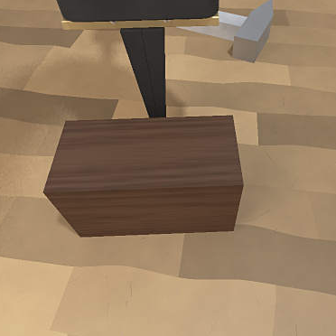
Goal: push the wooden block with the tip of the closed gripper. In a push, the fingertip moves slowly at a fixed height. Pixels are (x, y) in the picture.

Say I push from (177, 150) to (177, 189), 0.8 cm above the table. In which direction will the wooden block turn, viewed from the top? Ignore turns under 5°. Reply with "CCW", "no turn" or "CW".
CW
